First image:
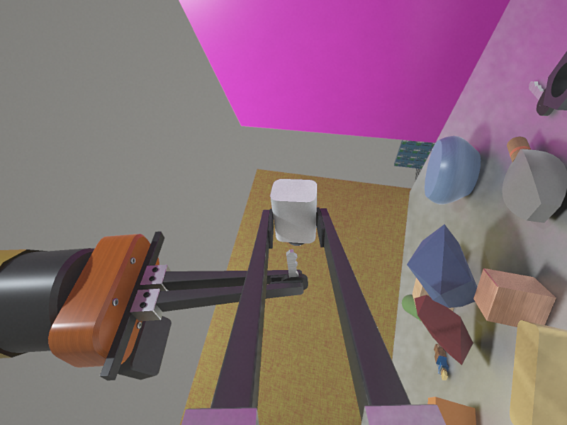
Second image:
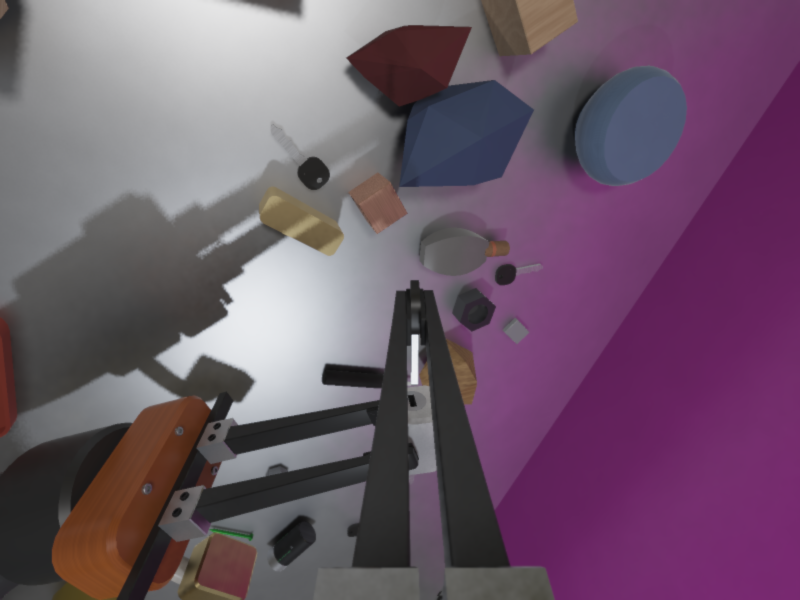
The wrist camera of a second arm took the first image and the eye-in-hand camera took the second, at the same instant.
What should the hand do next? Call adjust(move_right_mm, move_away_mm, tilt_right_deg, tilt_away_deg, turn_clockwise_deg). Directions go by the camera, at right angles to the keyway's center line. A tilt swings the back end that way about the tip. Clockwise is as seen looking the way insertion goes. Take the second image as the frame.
adjust(-0.8, 4.2, 0, -1, -9)
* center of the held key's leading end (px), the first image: (291, 250)
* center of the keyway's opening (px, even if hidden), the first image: (297, 237)
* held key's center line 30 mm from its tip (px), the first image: (294, 276)
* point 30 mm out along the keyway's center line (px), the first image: (299, 265)
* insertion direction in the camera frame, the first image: [-0.07, -0.70, -0.71]
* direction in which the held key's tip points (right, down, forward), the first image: [-0.08, -0.70, -0.70]
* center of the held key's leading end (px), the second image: (414, 383)
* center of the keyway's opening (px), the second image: (412, 400)
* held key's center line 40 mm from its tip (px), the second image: (414, 305)
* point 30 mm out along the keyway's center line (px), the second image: (412, 349)
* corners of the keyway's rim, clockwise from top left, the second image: (407, 395), (413, 394), (417, 406), (410, 407)
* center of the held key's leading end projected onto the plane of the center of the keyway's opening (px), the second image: (413, 407)
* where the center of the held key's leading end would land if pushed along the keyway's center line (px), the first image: (290, 237)
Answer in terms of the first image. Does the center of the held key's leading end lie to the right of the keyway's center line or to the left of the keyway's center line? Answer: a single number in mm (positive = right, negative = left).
-4.3
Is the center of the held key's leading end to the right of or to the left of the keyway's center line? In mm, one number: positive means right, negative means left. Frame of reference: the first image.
-4.3
